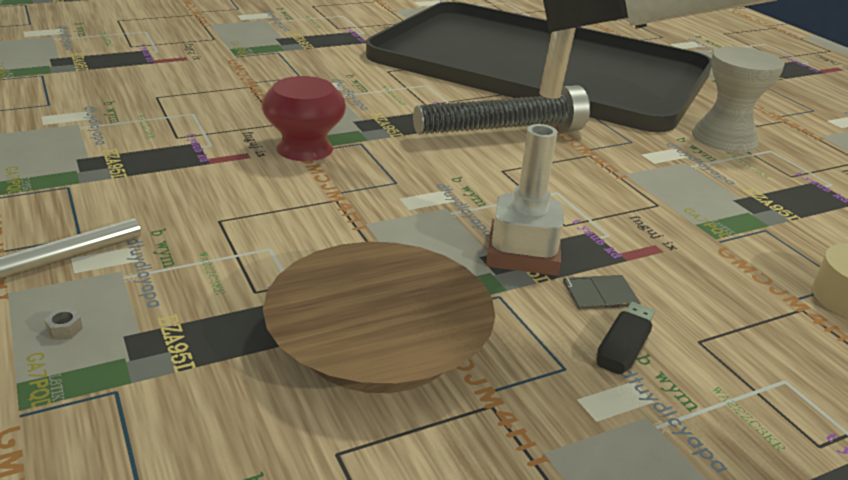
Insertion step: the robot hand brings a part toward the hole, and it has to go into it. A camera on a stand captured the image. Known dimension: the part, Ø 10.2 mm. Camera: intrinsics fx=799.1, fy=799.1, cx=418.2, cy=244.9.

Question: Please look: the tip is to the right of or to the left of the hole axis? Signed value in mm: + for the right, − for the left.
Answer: 0.8
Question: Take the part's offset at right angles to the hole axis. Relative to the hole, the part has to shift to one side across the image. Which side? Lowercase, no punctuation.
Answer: left
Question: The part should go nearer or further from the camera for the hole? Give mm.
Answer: Nearer, 3.4 mm.
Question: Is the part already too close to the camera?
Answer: No
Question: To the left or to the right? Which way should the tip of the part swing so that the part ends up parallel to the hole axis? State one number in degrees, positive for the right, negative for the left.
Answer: 3
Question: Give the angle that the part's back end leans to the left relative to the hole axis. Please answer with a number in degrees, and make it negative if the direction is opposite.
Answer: -3
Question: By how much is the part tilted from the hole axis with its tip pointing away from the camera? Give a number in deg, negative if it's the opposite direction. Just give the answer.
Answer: -1
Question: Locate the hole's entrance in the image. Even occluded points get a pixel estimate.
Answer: (542, 130)
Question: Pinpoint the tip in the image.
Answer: (549, 94)
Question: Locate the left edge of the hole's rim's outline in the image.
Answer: (531, 128)
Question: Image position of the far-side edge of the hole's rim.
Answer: (543, 126)
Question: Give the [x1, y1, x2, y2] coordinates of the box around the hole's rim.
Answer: [531, 125, 553, 135]
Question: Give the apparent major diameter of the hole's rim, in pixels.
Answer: 22 px
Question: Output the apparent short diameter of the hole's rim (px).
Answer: 9 px
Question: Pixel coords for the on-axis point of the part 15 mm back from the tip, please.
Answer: (556, 64)
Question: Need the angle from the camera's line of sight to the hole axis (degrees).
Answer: 66°
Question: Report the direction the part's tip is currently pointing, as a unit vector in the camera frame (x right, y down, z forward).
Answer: [-0.11, 0.84, 0.53]
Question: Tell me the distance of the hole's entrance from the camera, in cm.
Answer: 39.9 cm
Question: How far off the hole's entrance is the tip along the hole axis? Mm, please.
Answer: 17.5 mm
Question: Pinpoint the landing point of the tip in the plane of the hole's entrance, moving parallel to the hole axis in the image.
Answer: (544, 127)
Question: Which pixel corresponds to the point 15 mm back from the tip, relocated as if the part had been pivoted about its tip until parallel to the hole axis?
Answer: (554, 64)
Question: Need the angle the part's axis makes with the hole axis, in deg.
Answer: 3°
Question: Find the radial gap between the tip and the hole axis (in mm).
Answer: 3.5 mm
